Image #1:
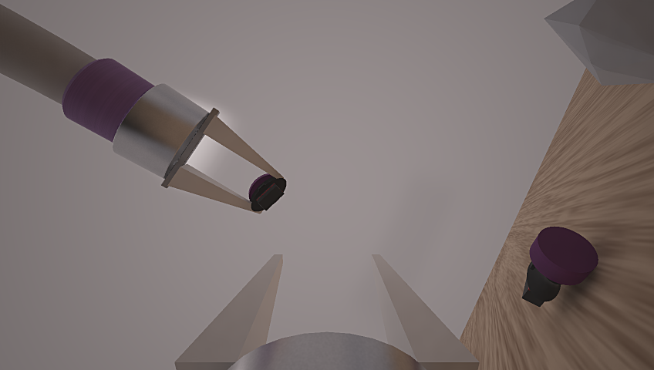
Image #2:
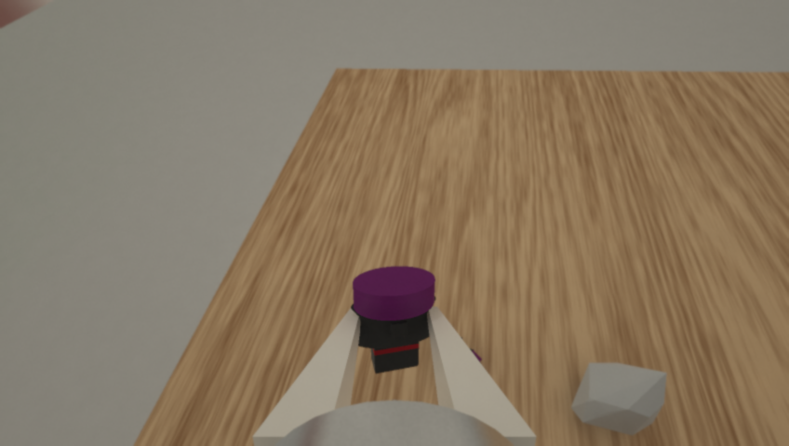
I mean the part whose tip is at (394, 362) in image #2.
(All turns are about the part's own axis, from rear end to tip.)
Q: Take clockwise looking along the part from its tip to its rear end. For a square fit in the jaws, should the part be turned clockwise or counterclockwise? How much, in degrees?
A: 14 deg counterclockwise
